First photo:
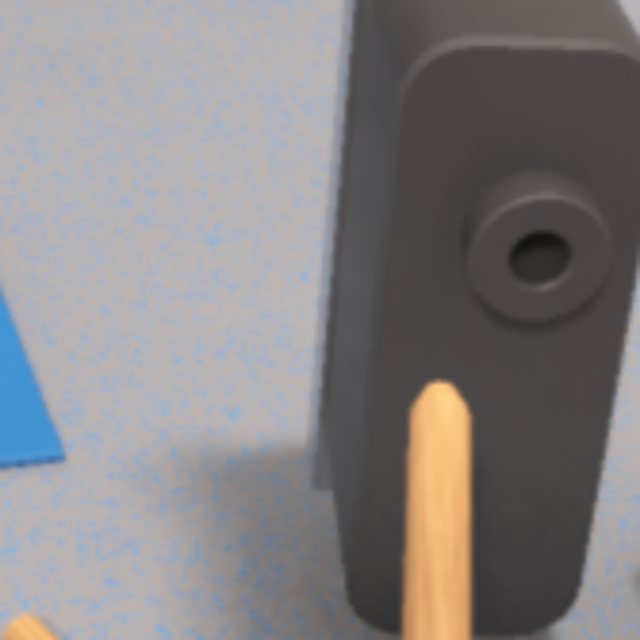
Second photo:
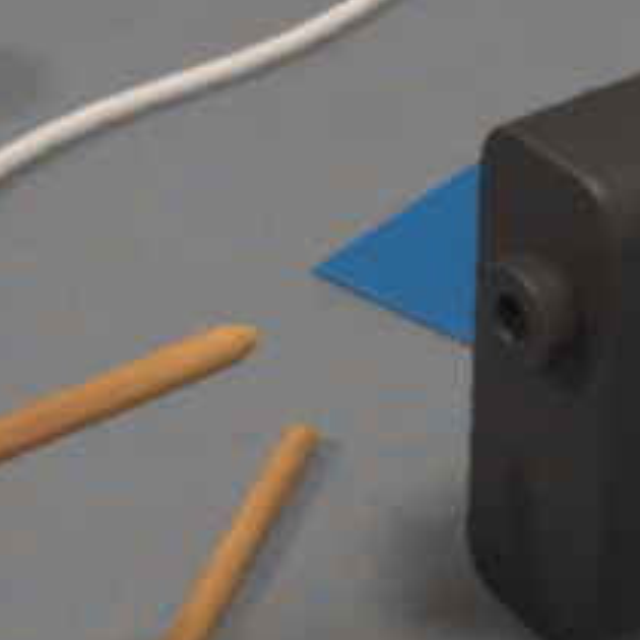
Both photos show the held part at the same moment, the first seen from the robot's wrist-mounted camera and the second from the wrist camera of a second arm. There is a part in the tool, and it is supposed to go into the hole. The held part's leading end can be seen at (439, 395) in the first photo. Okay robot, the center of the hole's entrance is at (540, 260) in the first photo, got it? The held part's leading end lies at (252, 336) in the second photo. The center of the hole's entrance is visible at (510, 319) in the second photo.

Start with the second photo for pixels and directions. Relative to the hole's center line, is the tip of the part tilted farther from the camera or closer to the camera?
Closer
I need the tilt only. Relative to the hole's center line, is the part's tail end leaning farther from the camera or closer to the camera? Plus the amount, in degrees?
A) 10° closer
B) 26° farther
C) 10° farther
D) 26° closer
C
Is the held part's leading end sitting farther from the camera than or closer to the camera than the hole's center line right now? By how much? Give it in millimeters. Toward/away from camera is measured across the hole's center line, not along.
Farther, 11.2 mm
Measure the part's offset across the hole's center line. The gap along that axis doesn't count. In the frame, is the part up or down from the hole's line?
It's up from the line in the frame.
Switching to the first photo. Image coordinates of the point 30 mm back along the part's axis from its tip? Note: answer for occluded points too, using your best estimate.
(436, 602)
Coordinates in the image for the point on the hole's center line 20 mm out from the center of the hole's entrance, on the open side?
(572, 347)
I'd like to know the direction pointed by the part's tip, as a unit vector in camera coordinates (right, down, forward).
[0.11, -0.59, 0.80]
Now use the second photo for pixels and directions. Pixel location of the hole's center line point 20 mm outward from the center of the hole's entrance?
(398, 368)
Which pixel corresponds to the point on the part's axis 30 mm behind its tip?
(48, 420)
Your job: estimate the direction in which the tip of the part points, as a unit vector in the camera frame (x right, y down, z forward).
[0.82, -0.30, 0.49]
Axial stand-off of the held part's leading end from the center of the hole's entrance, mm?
33.4 mm
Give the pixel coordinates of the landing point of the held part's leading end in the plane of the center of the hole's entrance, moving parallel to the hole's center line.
(443, 258)
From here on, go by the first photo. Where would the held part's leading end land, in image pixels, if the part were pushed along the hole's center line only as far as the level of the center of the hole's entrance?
(404, 243)
